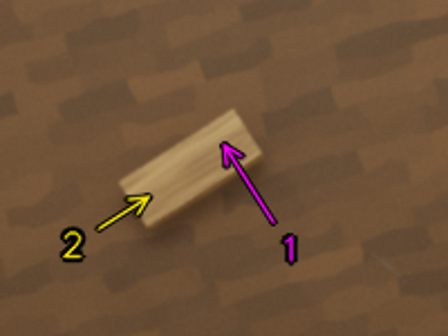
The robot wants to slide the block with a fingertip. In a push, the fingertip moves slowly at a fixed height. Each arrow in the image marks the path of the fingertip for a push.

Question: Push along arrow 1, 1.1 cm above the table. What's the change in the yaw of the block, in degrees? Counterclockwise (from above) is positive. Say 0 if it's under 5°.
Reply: 30
